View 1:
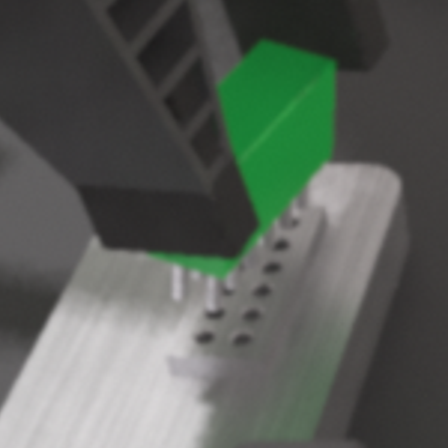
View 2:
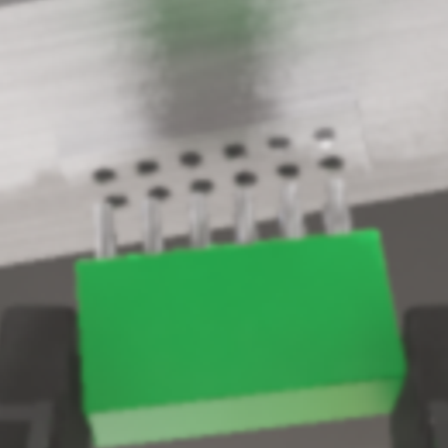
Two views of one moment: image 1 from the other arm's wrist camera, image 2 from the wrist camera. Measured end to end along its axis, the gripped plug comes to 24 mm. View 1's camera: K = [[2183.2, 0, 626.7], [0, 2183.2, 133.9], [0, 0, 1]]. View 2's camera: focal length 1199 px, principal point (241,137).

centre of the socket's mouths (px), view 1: (248,277)
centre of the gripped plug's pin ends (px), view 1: (242,249)
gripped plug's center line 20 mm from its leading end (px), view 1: (243,128)
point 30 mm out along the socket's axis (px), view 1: (211,98)
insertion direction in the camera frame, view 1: [0.06, 0.82, 0.57]
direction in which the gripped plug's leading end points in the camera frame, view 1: [-0.11, 0.82, 0.56]
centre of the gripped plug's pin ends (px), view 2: (219,206)
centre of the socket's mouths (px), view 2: (218,170)
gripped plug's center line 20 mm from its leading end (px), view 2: (242,377)
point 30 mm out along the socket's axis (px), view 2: (231,411)
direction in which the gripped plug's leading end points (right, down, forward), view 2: [-0.13, -0.85, 0.51]
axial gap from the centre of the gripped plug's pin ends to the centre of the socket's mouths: 5.0 mm
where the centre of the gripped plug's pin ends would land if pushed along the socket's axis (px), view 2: (217,170)
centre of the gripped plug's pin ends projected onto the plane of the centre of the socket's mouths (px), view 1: (248,277)

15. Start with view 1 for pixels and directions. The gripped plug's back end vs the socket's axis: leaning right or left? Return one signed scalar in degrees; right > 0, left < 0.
+10

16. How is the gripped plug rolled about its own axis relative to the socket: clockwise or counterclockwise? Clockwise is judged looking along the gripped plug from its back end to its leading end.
clockwise

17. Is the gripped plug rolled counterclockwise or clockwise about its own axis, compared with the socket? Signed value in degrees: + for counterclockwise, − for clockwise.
-12
